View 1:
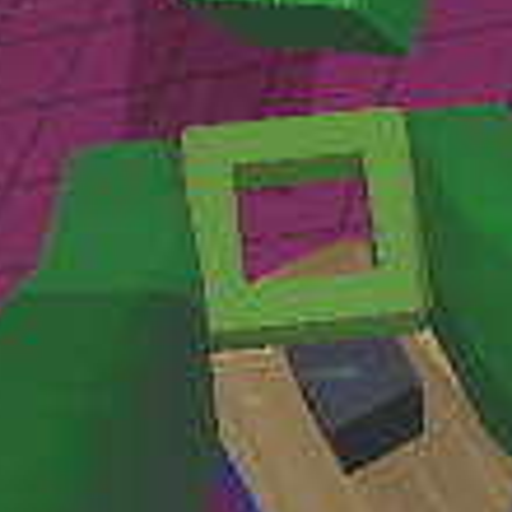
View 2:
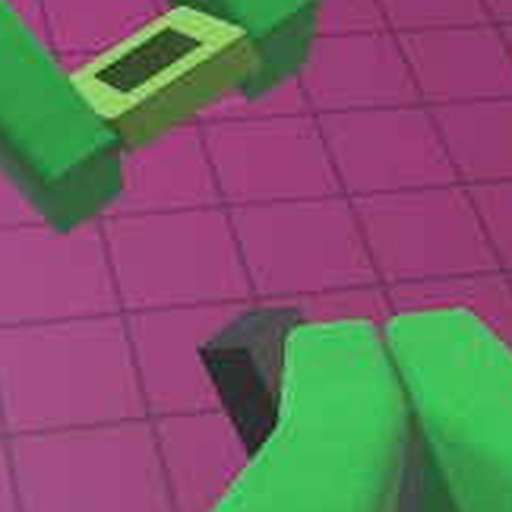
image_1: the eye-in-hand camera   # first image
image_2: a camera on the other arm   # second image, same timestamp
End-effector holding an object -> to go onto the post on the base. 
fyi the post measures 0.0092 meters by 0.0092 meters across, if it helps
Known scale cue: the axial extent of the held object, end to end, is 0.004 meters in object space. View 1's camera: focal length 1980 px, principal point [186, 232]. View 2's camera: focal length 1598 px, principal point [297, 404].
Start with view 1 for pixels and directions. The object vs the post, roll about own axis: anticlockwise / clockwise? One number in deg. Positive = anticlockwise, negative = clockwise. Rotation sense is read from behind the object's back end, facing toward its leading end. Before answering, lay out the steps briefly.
Across its leading end, its midline runs from [193, 253] to [414, 230]
Matched to the post, that would run from [205, 290] to [400, 194]
So it's rolled about 22° clockwise
So: -22

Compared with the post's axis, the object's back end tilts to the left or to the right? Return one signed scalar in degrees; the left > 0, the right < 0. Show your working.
Leading end at [303, 241]
10 mm back along its center line: [304, 181]
If it were straight, that would be at [294, 207]
The difference has a component of 9.8 px to the right
At about 14.07 px/mm, that's 9.8 / 14.07 = 0.7 mm
Its back end leans asin(0.7 / 10) = 4° that way, so its leading end points to the left
So: -4

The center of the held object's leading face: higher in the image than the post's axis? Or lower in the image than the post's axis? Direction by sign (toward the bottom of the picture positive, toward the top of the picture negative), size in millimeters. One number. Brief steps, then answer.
Leading end at [303, 241], post at [351, 362]
Gap along the axis ≈ 28.3 mm
Pushed straight on, it lands at [324, 319]
Its miss has a component of 43.3 px toward the top of the picture
Scale that way ≈ 11.01 px/mm
Offset = 43.3 / 11.01 = 3.9 mm
So: -3.9

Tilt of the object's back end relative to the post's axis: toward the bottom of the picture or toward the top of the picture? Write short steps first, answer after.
Leading end at [303, 241]
10 mm back along its center line: [304, 181]
If it were straight, that would be at [294, 207]
The difference has a component of 26.2 px toward the top of the picture
At about 13.55 px/mm, that's 26.2 / 13.55 = 1.9 mm
Its back end leans asin(1.9 / 10) = 11° that way, so its leading end points toward the bottom of the picture
So: Up
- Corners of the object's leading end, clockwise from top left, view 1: [183, 155], [399, 133], [430, 332], [203, 355]
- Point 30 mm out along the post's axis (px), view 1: [334, 286]
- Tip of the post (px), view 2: [247, 327]
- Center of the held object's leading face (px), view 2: [165, 94]
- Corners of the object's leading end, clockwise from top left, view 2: [72, 120], [198, 38], [265, 67], [129, 156]
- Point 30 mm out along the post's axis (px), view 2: [132, 87]
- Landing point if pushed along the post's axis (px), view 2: [274, 325]
